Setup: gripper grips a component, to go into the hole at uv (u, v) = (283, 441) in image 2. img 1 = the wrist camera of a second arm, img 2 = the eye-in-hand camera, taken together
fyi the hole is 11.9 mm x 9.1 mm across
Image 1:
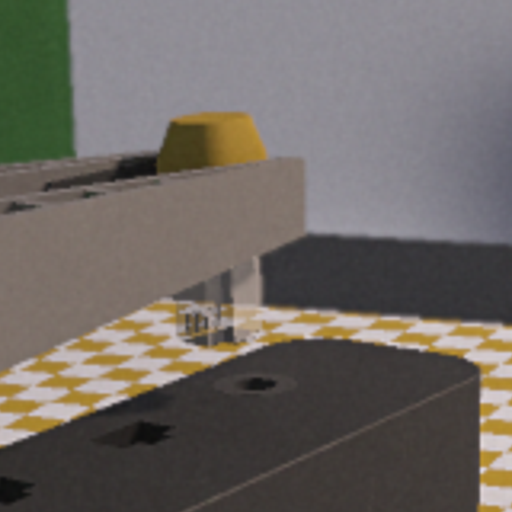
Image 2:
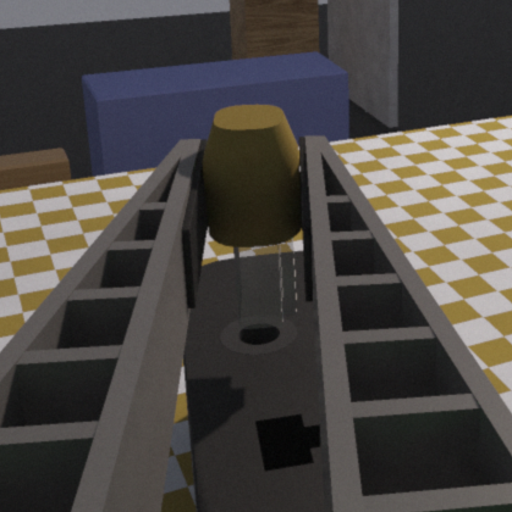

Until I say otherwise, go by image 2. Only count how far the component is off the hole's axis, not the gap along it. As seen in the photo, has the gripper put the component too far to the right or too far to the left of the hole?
It has put it too far to the left.
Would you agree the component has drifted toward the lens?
No
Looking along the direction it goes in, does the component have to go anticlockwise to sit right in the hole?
Yes
